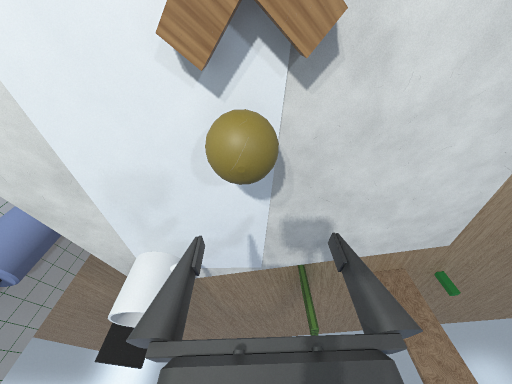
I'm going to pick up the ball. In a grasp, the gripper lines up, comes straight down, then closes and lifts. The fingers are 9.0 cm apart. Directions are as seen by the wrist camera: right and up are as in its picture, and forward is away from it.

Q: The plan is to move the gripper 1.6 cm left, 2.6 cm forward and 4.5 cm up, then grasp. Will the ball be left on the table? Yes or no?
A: Yes
